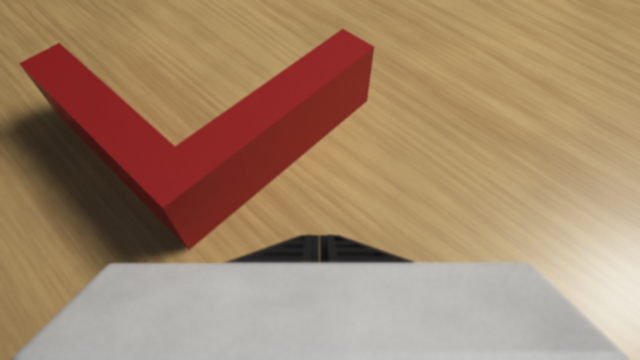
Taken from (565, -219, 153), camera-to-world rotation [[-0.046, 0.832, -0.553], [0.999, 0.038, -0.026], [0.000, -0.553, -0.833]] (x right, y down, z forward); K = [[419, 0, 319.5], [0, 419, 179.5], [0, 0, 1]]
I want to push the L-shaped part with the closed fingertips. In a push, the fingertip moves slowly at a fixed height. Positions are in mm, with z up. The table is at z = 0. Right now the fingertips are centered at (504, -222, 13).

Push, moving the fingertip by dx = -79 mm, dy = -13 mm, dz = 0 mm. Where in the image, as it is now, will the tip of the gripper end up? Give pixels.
(299, 94)

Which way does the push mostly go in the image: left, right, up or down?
up

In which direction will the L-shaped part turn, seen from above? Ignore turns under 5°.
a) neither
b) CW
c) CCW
c

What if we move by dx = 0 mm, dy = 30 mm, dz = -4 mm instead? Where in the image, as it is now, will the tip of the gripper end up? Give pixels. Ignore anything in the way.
(402, 261)
